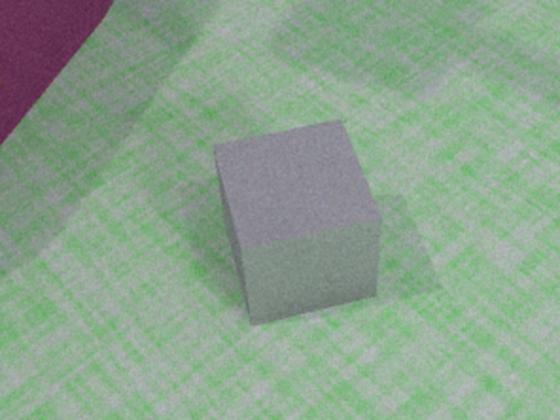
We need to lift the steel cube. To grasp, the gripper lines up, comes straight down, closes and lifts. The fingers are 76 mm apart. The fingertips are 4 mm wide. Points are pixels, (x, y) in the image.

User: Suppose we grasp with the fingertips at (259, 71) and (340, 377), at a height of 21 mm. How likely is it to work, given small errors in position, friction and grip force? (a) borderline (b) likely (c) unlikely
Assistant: b
